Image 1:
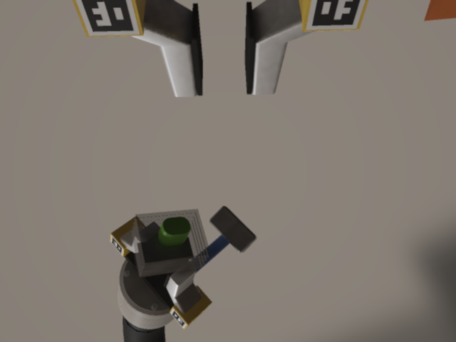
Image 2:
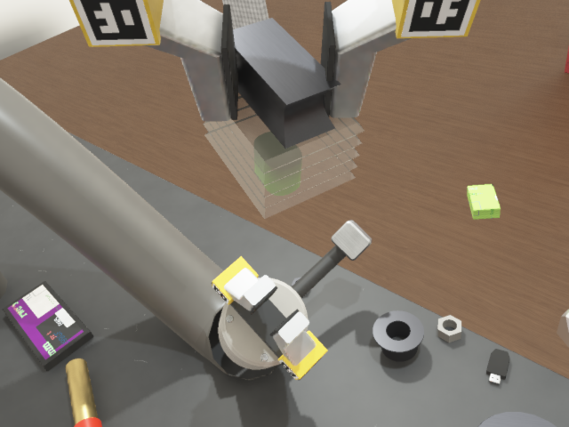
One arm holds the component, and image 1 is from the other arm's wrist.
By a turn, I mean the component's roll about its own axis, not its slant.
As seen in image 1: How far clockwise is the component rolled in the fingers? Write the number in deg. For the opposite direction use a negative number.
29
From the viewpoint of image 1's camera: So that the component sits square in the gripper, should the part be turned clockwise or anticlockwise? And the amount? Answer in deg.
Anticlockwise, 29°
